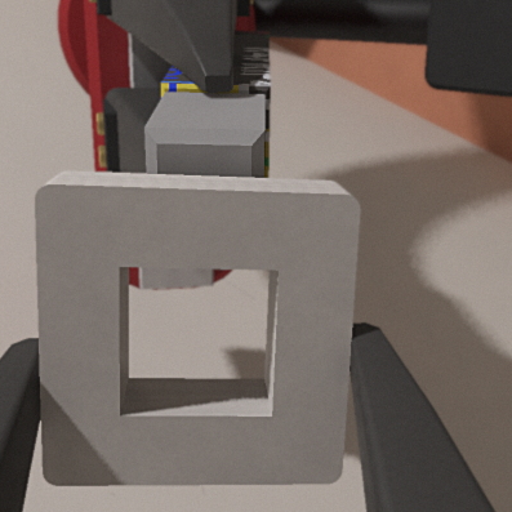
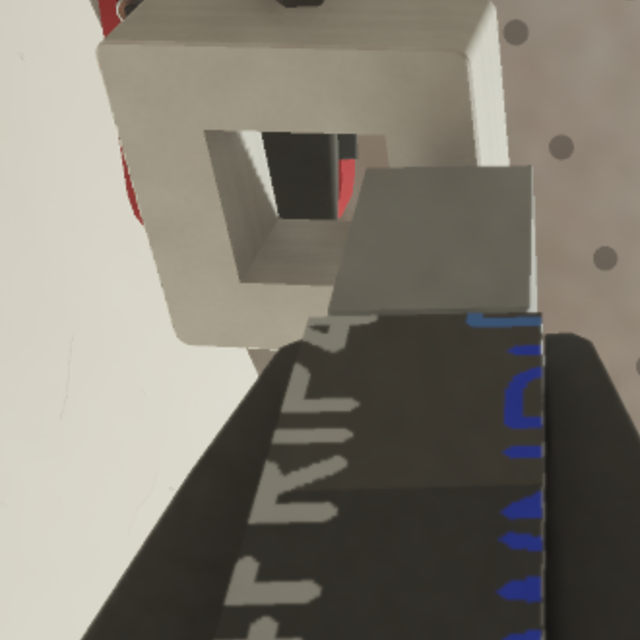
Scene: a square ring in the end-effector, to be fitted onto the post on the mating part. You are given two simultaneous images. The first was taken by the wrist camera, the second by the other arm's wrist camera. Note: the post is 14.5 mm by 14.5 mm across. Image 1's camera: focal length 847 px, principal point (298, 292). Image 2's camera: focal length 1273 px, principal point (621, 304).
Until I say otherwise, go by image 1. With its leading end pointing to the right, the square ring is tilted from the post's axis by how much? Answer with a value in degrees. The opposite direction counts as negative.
-2
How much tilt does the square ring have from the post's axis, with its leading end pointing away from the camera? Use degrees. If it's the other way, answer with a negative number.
9
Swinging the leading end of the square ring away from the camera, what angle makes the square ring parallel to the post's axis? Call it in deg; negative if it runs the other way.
-9
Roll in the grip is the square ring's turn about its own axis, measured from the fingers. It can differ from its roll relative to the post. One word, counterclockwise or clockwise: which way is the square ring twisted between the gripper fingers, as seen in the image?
clockwise
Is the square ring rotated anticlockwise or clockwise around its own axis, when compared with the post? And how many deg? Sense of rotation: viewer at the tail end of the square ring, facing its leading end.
Clockwise, 2°
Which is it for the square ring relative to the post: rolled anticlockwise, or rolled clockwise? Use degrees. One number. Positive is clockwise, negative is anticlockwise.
2
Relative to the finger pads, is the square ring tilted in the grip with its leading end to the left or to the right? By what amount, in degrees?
Left, 4°
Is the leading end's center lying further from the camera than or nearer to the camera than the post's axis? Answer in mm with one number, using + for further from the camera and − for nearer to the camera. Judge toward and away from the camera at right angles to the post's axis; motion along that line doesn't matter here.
14.0
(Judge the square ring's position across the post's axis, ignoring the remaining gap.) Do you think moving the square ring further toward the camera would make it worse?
No
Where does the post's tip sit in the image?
(204, 190)
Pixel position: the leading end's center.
(198, 313)
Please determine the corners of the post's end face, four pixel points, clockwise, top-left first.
(156, 143), (251, 145), (250, 235), (159, 233)
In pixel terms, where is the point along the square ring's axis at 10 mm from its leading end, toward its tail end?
(198, 338)
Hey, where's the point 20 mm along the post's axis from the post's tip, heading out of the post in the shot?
(191, 247)
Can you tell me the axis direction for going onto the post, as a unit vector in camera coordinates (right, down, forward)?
[-0.04, -0.40, 0.92]
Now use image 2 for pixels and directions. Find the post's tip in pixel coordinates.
(455, 231)
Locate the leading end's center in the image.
(308, 212)
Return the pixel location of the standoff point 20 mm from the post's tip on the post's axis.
(467, 139)
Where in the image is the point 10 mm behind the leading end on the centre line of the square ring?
(338, 160)
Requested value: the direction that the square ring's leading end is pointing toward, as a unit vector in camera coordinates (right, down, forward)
[-0.10, 0.58, -0.81]
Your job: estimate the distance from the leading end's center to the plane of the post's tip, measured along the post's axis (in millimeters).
5.3 mm
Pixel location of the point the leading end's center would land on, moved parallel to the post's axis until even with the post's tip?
(299, 239)
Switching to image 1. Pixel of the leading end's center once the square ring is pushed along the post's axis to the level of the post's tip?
(201, 296)
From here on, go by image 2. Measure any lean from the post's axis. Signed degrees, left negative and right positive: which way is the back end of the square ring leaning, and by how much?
+7°
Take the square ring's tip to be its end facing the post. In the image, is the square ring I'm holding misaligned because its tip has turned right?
No
